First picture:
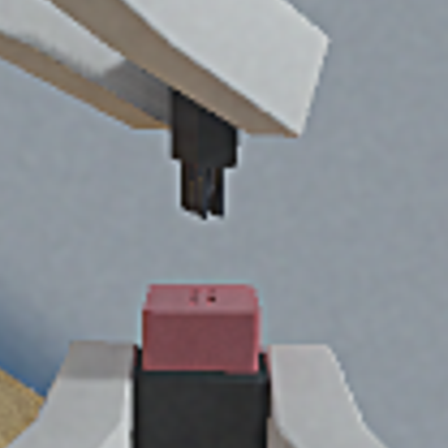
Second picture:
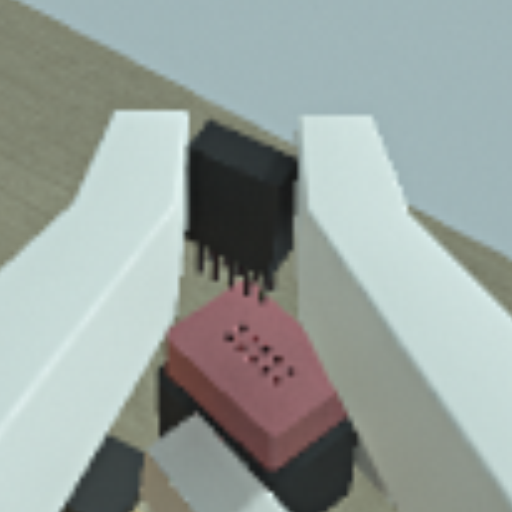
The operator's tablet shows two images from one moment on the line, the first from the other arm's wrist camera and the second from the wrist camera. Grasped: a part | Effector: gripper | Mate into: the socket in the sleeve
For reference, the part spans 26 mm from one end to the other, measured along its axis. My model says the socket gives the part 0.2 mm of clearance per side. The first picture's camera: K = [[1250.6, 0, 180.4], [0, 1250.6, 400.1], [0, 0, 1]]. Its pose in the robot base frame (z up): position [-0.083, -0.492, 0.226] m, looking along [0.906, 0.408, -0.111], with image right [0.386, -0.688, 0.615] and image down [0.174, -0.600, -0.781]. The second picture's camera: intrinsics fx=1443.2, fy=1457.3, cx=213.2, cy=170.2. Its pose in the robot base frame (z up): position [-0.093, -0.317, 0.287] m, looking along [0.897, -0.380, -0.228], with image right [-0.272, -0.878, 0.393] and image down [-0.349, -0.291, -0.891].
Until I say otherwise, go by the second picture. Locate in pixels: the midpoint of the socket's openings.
[259, 353]
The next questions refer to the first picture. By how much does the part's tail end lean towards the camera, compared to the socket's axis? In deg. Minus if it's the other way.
2
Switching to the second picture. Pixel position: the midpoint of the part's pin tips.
[235, 280]
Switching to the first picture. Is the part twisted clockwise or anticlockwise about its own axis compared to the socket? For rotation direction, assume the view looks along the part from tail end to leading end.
Anticlockwise
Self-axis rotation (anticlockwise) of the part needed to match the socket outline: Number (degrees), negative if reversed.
-18
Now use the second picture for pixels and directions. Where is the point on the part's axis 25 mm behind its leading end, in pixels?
[243, 154]
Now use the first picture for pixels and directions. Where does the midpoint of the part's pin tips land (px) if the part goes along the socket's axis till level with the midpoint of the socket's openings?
[199, 291]
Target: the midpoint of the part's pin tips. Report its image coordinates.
[201, 213]
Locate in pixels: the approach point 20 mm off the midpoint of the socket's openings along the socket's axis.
[204, 160]
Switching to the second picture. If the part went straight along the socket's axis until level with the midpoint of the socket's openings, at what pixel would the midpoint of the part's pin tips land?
[233, 334]
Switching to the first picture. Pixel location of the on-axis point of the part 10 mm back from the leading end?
[202, 145]
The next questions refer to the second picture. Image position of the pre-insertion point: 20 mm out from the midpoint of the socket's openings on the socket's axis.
[263, 261]
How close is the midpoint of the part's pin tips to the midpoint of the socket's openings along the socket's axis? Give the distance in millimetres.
11.9 mm
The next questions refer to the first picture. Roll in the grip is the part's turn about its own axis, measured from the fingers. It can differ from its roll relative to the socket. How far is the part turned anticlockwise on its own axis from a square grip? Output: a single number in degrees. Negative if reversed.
-29
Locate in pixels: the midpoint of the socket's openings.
[202, 297]
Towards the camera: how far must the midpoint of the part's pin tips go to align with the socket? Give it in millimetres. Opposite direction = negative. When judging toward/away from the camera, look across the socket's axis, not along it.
5.1
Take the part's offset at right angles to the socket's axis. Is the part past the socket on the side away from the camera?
Yes
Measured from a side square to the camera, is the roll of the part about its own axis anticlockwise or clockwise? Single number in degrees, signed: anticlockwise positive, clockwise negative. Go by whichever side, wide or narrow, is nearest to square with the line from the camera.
18
